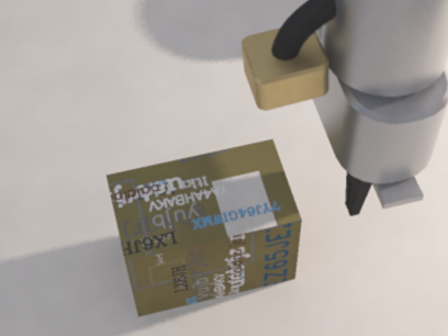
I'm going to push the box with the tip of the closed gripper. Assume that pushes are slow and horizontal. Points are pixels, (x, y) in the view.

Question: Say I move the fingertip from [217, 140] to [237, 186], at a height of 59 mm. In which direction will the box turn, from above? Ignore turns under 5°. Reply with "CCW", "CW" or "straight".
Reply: CW
